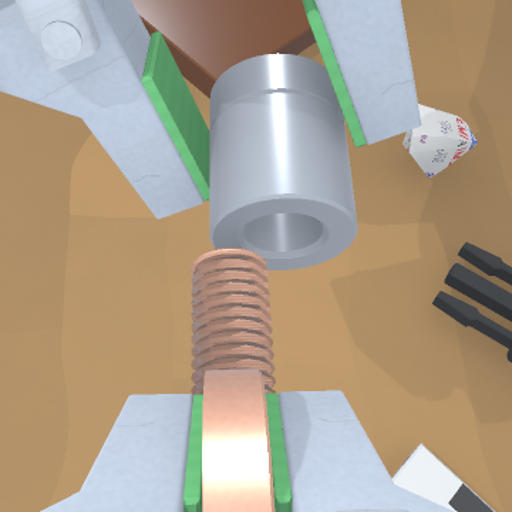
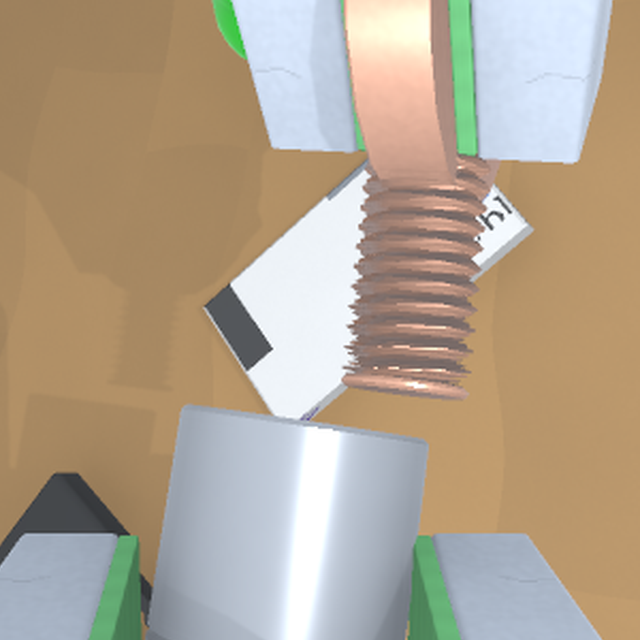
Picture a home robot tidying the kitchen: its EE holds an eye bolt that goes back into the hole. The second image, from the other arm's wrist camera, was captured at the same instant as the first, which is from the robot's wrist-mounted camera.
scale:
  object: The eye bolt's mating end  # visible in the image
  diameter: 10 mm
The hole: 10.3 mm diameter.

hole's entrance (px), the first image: (283, 237)
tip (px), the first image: (229, 265)
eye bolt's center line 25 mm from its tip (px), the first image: (236, 466)
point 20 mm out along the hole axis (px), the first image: (292, 388)
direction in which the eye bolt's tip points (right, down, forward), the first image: [-0.04, -0.84, 0.55]
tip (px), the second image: (403, 392)
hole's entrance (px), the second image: (304, 421)
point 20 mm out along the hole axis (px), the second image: (339, 170)
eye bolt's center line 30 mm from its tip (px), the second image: (443, 21)
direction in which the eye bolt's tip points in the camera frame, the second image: [-0.13, 0.98, -0.18]
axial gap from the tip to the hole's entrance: 3 mm
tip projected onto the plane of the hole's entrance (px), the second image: (398, 435)
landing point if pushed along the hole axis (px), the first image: (229, 243)
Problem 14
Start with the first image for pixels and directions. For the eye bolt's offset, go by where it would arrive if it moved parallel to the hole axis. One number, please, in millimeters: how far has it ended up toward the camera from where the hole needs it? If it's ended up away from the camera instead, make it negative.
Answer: -1 mm
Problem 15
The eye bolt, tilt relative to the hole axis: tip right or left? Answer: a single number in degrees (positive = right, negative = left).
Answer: -1
